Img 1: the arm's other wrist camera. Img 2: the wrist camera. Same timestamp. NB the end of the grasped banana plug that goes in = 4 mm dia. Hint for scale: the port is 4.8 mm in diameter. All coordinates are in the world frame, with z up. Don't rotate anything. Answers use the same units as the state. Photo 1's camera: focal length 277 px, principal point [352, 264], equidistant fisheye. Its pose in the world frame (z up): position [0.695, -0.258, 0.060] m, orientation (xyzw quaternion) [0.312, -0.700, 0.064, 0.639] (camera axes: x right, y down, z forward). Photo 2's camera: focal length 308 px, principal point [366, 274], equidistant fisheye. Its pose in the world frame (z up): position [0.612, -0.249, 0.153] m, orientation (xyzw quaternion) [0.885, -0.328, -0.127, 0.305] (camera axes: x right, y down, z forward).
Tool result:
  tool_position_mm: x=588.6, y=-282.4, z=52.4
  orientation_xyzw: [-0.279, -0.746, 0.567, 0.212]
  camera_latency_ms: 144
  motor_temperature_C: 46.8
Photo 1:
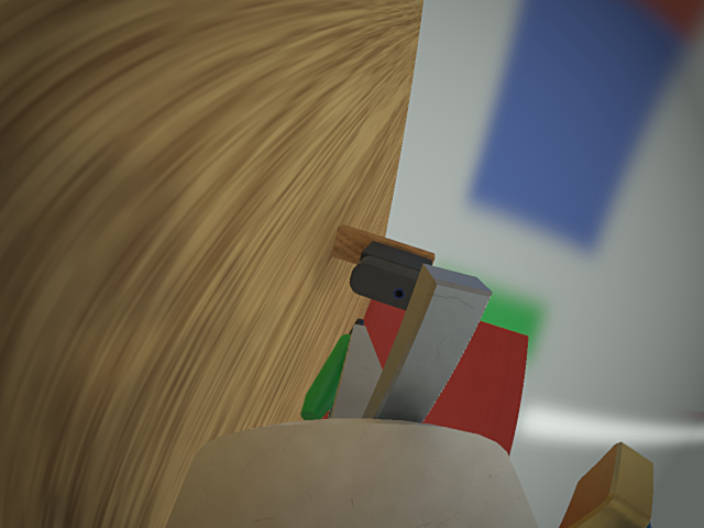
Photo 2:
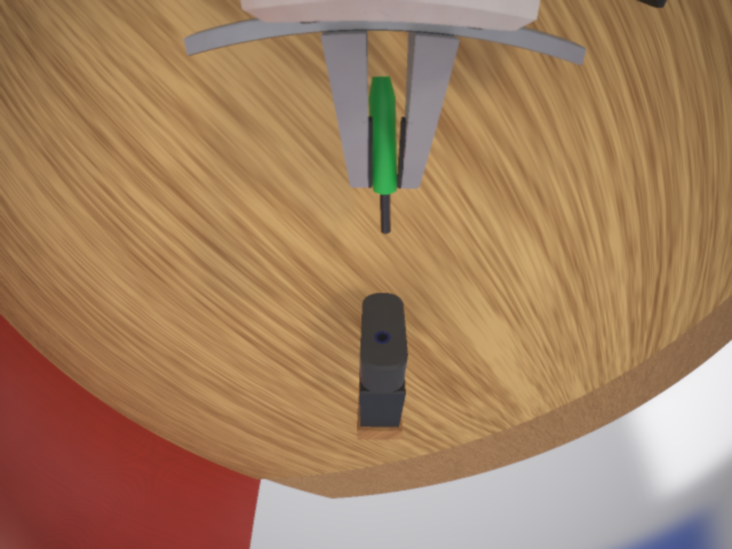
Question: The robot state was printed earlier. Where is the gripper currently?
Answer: x=588.6, y=-282.4, z=52.4

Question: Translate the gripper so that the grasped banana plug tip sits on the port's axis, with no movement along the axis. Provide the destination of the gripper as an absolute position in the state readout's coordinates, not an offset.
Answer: x=588.5, y=-282.3, z=65.6
